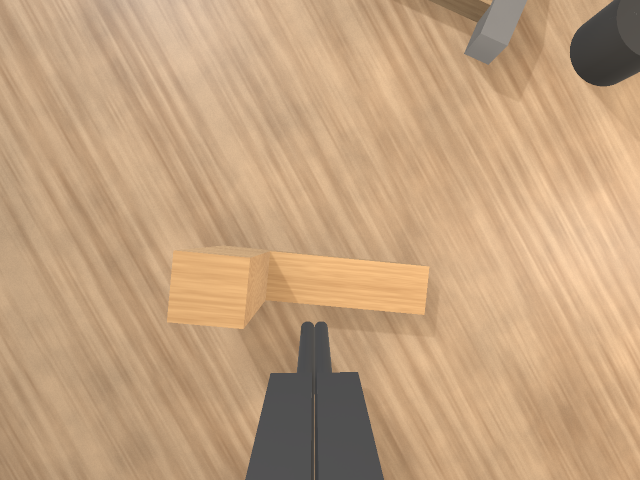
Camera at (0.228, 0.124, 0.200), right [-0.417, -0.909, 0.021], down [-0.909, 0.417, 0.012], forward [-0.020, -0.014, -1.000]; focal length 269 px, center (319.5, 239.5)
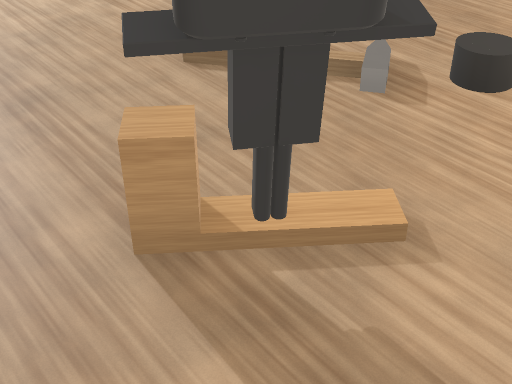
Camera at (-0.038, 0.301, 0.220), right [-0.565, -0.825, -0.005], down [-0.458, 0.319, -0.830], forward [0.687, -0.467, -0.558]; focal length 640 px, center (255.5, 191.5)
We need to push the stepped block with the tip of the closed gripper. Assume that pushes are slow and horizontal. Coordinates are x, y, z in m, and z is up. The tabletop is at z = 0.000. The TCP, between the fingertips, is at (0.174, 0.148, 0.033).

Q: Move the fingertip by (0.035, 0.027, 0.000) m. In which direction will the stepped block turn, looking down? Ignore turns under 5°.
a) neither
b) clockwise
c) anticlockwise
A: b

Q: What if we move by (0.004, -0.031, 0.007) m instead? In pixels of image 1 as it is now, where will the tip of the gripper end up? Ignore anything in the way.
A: (358, 308)

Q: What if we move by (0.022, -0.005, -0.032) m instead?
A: (307, 286)
